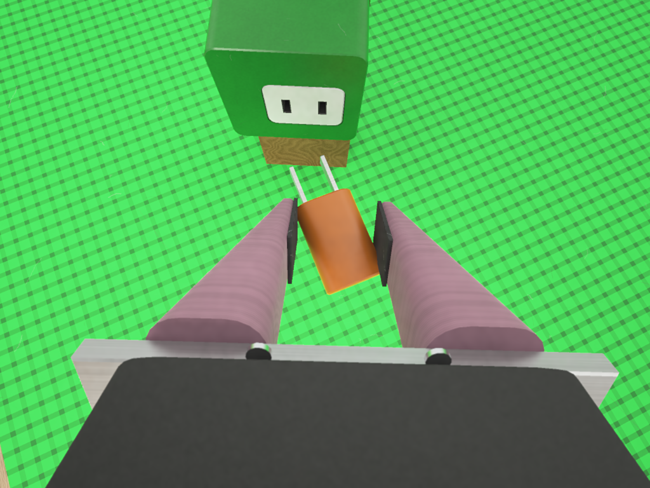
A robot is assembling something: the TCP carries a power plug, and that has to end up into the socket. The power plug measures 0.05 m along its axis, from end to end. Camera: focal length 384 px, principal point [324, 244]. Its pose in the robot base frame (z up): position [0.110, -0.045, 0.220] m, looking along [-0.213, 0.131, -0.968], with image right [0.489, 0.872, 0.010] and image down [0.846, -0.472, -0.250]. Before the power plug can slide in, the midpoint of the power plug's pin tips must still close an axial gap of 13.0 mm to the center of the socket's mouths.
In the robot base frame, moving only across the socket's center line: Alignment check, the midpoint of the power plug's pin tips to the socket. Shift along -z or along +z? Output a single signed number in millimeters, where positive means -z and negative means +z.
-17.7
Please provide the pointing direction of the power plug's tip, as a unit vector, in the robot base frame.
[-0.99, 0.13, 0.07]
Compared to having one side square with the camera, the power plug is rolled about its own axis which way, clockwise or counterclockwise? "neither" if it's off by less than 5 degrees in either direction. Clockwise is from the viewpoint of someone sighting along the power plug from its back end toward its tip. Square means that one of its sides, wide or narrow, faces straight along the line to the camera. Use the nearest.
Clockwise
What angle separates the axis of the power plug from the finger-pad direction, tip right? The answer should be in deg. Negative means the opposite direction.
-24
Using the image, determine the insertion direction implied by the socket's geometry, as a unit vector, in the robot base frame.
[-0.85, 0.53, 0.00]
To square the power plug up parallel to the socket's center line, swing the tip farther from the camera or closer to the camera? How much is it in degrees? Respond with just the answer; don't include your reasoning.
3 degrees farther
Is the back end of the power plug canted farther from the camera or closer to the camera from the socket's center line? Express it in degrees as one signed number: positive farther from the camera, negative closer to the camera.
3
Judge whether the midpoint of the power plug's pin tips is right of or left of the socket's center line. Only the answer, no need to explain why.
Right
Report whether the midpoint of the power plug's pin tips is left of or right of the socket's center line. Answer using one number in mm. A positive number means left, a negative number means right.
-2.1
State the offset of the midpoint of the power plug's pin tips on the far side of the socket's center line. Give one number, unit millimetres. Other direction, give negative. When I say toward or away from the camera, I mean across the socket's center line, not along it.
17.6
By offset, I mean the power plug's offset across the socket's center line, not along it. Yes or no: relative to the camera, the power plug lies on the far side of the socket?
Yes
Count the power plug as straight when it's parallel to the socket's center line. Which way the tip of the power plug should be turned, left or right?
It should be turned to the right.
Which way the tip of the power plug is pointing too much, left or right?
It points too much to the left.
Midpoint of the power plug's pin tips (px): [306, 163]
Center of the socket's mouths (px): [304, 107]
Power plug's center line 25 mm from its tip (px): [330, 221]
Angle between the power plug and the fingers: 54 degrees
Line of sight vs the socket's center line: 56 degrees
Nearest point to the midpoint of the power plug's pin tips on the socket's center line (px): [302, 140]
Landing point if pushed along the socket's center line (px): [308, 133]
